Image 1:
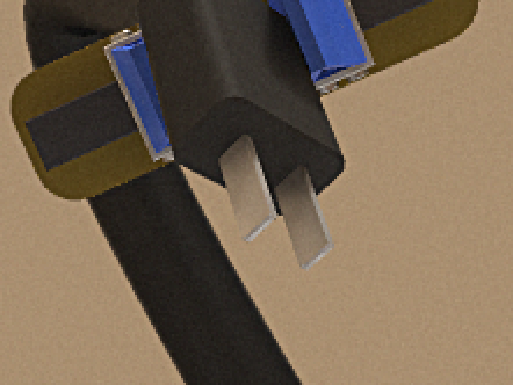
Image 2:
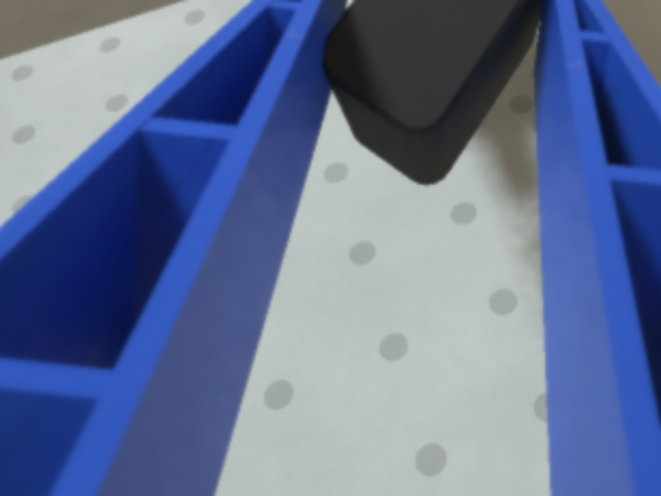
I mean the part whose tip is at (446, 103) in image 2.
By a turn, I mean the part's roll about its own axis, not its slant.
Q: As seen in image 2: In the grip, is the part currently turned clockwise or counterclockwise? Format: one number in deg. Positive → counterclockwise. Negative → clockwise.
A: -28

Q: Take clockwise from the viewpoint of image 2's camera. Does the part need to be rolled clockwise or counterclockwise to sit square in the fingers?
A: Counterclockwise

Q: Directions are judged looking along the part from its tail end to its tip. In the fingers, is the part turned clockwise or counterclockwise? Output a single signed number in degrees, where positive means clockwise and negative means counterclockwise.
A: 28
